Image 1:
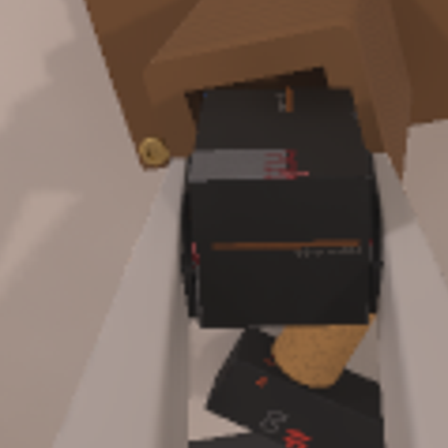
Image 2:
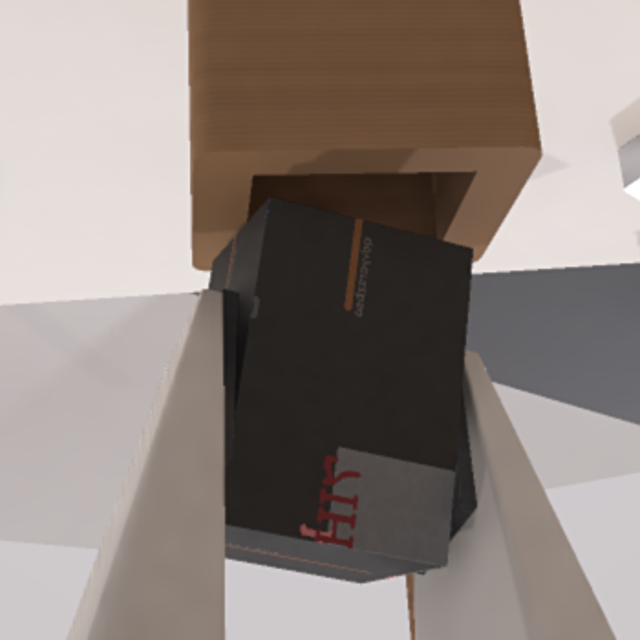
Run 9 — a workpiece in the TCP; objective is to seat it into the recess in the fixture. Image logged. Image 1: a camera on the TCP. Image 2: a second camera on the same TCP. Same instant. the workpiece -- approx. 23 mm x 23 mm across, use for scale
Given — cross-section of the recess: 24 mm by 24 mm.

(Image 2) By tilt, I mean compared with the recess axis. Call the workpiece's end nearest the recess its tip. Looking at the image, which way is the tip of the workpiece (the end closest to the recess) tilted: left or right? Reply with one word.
right
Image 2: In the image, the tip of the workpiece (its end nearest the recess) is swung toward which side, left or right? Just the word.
right
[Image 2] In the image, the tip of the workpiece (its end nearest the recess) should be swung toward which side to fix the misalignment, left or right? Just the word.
left
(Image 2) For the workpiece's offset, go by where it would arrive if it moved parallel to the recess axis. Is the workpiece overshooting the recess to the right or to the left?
left
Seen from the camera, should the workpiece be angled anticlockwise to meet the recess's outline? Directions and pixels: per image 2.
Yes
